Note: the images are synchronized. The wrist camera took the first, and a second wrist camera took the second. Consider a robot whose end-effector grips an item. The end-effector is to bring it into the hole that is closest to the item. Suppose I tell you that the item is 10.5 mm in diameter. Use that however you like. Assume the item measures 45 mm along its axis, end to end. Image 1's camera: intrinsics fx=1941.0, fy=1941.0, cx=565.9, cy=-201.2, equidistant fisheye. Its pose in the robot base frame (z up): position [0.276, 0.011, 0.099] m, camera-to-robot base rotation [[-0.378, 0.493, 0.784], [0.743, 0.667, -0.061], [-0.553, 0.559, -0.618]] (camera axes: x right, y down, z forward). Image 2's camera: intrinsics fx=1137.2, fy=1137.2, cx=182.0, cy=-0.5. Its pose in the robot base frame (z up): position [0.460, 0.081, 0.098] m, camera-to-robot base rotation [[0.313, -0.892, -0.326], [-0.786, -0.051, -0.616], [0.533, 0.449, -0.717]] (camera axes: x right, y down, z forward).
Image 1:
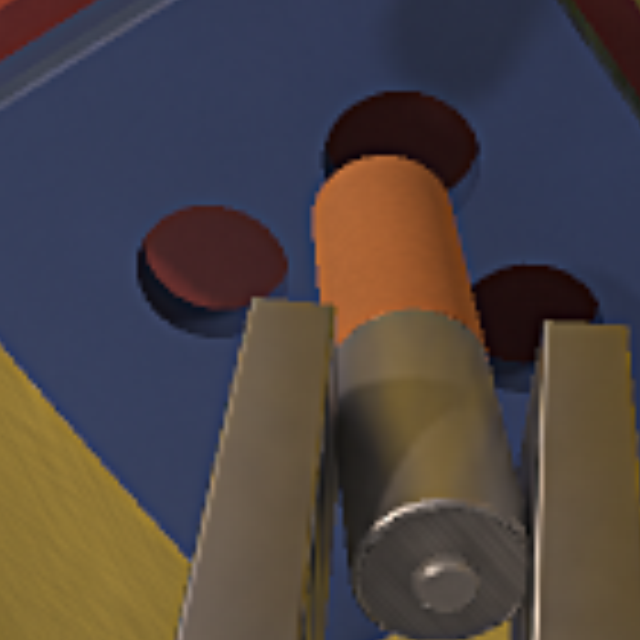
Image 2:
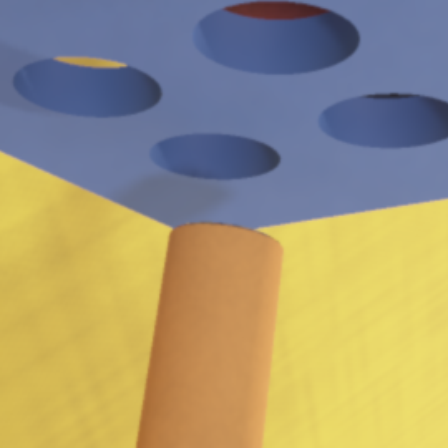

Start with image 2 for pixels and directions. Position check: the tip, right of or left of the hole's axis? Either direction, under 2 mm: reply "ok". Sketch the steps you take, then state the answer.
Tip at (226,238), hole at (214,157)
Gap along the axis ≈ 8.0 mm
Pushed straight in, it lands at (229,156)
Its miss has a component of 15.1 px right
Scale that way ≈ 10.59 px/mm
Offset = 15.1 / 10.59 = 1.4 mm
Answer: ok
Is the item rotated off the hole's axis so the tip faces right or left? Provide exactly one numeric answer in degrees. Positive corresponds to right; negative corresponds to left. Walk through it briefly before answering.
Tip at (226,238)
10 mm back along its center line: (211,350)
If it were straight, that would be at (222,351)
The difference has a component of 10.7 px left
At about 11.52 px/mm, that's 10.7 / 11.52 = 0.9 mm
Its tail end leans asin(0.9 / 10) = 5° that way, so its tip points right
Answer: 5
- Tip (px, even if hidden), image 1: (382,215)
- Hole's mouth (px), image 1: (401,162)
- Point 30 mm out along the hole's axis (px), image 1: (399,363)
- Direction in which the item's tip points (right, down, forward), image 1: [-0.16, -0.27, 0.95]
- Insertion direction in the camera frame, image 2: [0.05, -0.88, 0.47]
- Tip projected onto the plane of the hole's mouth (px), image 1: (383,169)
